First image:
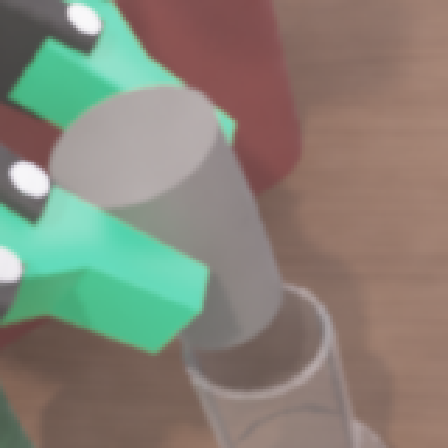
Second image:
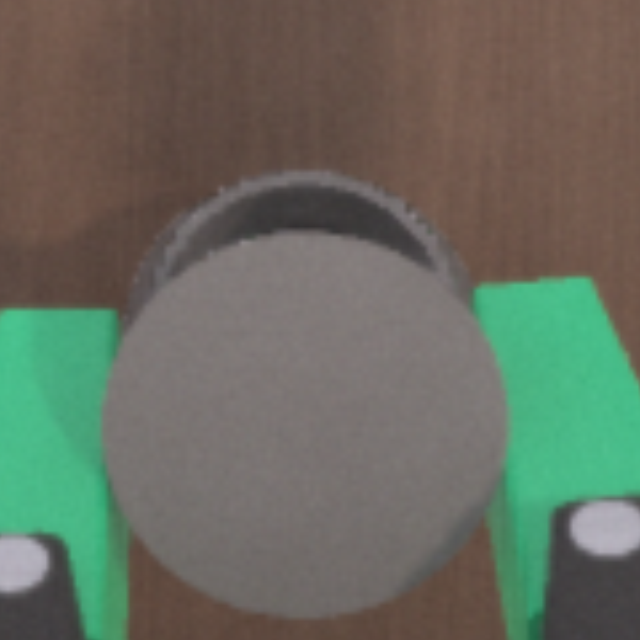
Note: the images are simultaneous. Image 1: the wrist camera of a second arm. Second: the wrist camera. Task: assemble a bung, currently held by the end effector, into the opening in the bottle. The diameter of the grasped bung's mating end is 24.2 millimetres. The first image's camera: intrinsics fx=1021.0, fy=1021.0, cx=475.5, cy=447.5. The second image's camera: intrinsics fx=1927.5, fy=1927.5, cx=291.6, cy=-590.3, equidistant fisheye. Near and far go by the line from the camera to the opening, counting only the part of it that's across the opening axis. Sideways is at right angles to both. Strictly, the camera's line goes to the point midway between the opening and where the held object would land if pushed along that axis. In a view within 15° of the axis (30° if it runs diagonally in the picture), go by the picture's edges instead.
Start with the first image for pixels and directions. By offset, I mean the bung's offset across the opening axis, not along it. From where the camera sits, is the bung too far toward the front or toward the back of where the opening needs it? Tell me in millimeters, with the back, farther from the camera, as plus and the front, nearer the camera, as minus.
+3 mm
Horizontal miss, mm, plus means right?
-3 mm
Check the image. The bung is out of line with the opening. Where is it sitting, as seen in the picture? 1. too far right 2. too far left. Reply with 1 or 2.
2
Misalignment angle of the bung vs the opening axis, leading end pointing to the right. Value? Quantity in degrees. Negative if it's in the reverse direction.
+8
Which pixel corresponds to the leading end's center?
(226, 302)
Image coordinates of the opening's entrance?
(257, 337)
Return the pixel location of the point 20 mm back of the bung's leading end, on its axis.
(178, 221)
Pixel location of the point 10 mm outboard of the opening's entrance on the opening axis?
(245, 299)
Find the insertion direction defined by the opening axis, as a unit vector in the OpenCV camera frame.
[0.03, 0.56, 0.83]
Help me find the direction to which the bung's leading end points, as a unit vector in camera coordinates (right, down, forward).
[0.17, 0.52, 0.84]
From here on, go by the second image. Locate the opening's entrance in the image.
(303, 322)
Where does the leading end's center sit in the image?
(287, 366)
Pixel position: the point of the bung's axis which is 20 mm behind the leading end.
(296, 396)
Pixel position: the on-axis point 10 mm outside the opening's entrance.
(303, 316)
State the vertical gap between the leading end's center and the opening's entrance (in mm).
8
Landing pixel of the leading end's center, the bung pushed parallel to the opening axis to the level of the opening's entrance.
(287, 368)
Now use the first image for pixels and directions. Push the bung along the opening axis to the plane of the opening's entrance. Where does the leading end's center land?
(236, 331)
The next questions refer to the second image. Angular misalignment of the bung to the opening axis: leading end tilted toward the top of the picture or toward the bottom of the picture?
Up
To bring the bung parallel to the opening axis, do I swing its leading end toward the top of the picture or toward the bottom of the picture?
Down
